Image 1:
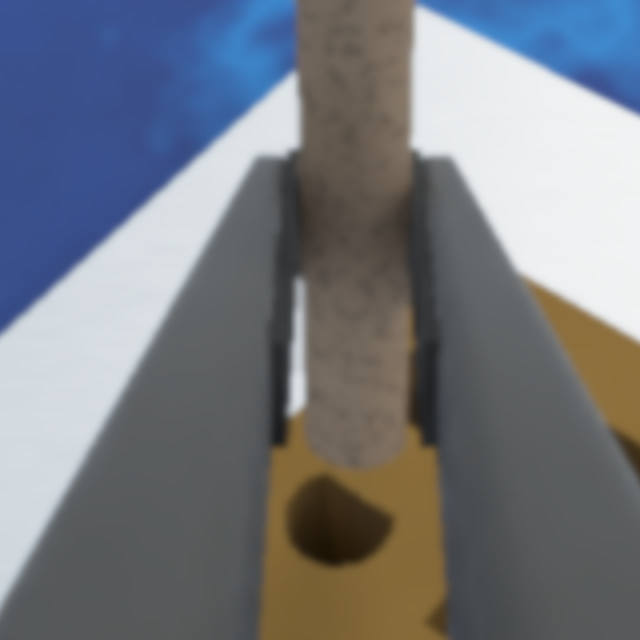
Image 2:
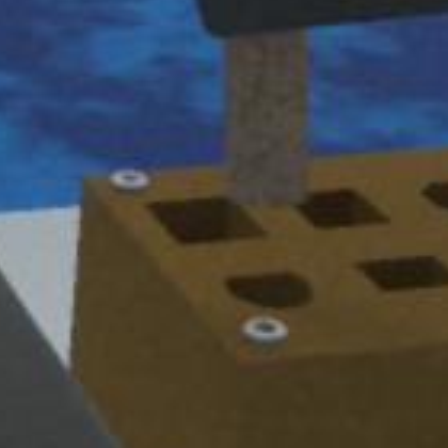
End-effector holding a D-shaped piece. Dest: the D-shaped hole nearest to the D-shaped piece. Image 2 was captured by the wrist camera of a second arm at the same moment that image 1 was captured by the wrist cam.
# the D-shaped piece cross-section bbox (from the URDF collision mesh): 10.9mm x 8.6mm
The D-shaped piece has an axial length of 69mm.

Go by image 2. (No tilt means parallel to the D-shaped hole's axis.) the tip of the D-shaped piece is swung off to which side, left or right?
right
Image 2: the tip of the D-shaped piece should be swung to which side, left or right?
left
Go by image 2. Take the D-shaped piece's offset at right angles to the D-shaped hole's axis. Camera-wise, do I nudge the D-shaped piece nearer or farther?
nearer
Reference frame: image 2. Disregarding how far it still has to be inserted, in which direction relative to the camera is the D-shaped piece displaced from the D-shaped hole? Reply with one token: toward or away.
away
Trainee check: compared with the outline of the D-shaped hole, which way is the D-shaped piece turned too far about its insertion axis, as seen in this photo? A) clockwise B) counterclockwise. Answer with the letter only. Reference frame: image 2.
A
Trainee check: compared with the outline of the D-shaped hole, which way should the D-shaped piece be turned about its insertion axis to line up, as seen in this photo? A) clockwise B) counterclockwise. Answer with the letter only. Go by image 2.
B
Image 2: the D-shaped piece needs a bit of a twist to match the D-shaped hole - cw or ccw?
ccw
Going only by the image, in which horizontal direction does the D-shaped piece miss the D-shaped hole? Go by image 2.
Leftward
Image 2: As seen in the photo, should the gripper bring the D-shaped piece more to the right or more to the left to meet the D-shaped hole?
It should bring it more to the right.
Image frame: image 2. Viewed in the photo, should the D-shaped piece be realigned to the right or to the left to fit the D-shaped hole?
Right
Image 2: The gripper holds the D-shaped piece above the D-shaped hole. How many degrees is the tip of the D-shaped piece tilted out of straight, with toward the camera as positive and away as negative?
+6°
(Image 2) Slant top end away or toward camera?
toward
